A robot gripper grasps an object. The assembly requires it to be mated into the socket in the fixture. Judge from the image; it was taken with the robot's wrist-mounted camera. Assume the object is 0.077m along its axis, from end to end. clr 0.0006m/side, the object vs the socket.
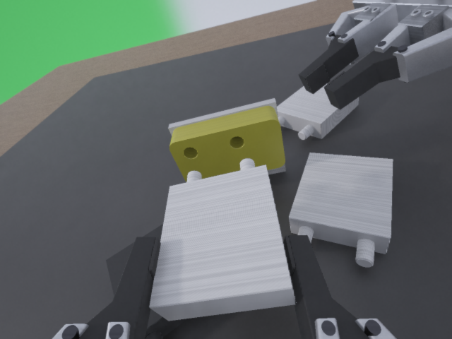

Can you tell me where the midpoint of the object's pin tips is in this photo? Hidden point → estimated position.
[220, 169]
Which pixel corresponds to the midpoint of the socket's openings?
[213, 148]
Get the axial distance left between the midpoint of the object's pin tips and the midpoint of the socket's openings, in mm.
24.5 mm
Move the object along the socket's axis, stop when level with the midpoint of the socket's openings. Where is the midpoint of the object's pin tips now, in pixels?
[220, 145]
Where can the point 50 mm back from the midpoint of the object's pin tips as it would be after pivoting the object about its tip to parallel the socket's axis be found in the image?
[221, 241]
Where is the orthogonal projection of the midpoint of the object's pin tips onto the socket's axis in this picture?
[212, 172]
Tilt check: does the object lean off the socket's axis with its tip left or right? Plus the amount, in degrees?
Left, 1°
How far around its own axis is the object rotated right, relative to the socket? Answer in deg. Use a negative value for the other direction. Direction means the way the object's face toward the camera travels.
-1
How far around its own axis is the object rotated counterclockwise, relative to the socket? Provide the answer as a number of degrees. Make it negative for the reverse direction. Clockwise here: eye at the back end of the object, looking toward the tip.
1
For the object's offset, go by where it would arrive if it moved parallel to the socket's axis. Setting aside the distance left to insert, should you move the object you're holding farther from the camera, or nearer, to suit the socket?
Farther
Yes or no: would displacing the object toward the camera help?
No
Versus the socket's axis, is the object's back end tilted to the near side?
No
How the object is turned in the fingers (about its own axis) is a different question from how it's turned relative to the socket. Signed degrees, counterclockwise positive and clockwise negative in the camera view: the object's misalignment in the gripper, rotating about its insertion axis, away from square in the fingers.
16°
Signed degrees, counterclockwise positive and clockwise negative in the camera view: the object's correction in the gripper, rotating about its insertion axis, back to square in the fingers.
-16°
